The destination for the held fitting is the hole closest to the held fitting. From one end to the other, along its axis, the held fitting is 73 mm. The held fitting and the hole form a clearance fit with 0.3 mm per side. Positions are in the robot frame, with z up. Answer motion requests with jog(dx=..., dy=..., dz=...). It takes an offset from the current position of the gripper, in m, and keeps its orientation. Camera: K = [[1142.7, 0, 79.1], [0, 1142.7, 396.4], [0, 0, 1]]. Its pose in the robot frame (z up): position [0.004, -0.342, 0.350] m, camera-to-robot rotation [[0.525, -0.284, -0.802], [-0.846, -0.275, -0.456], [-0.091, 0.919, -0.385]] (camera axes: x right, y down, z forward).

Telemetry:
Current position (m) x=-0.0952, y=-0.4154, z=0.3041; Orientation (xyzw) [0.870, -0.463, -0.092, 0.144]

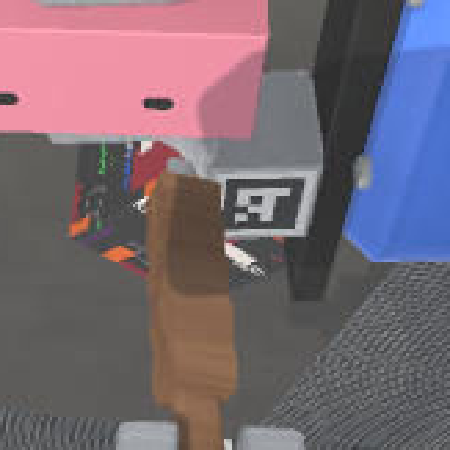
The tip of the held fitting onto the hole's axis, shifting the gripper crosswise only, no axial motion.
jog(dx=-0.0014, dy=0.0031, dz=0.0000)
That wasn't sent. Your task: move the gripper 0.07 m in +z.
jog(dx=0.0000, dy=0.0000, dz=0.0700)
